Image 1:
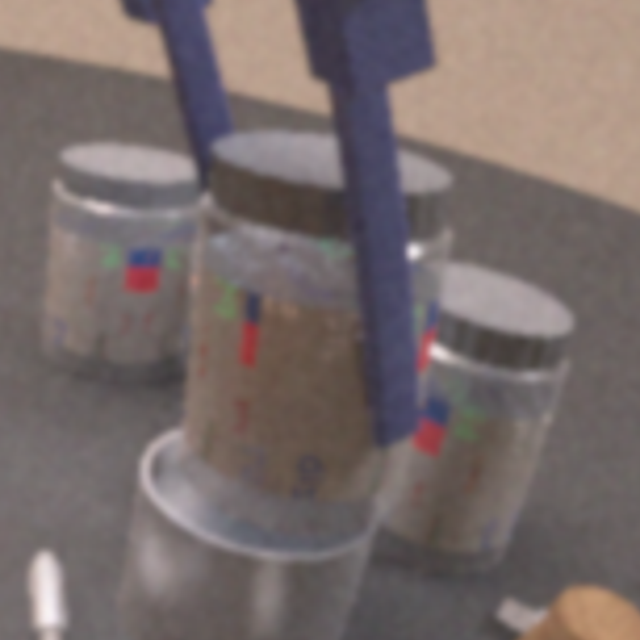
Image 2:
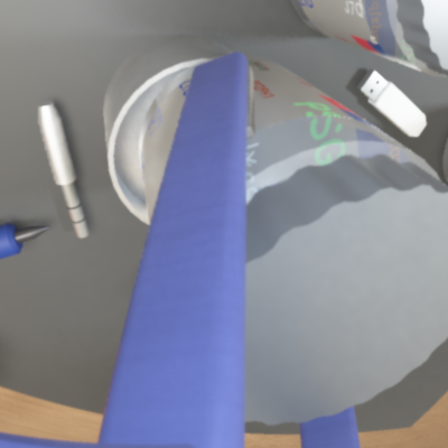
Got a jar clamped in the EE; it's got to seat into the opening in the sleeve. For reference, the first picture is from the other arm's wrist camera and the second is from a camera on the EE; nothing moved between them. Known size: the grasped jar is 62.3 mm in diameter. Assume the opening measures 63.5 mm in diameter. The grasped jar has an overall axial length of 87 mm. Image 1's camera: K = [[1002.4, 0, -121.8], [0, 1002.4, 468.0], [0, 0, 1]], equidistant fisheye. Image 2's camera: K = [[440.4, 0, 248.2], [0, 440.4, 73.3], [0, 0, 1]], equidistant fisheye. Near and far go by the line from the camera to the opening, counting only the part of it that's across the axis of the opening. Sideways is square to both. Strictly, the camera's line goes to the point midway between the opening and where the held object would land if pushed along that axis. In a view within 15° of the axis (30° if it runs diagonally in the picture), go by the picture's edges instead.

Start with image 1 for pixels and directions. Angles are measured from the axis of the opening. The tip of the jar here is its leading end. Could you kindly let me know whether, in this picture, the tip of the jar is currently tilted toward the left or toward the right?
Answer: The tip is tilted toward the right.
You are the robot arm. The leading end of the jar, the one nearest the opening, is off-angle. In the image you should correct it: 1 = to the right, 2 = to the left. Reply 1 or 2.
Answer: 2
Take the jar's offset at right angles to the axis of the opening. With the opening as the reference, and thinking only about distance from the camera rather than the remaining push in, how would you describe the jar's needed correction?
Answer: Closer to the camera
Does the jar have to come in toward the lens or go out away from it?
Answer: in
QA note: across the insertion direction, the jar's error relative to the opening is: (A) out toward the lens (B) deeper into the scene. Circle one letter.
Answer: B
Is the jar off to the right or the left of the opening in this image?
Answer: The right
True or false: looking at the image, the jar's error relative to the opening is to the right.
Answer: True
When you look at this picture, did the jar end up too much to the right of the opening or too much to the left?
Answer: right
